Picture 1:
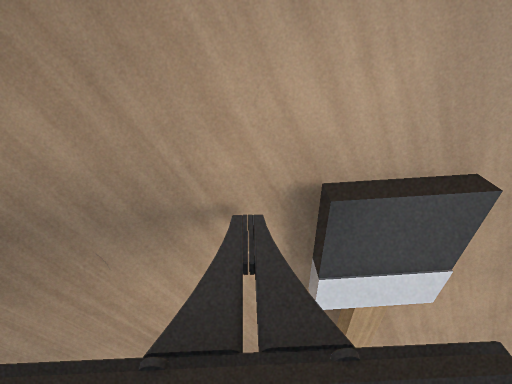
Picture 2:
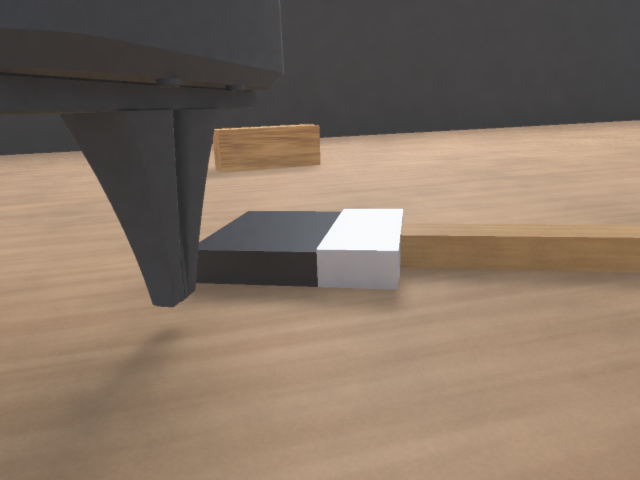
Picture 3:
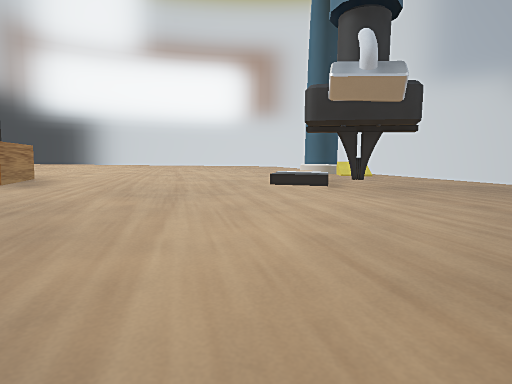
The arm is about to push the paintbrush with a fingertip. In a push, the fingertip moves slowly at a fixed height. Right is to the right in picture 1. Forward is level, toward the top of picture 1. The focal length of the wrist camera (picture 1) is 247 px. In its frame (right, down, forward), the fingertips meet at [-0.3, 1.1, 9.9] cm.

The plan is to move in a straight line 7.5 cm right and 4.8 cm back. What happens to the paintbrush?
It slides, and turns clockwise by about 15° (seen from above).
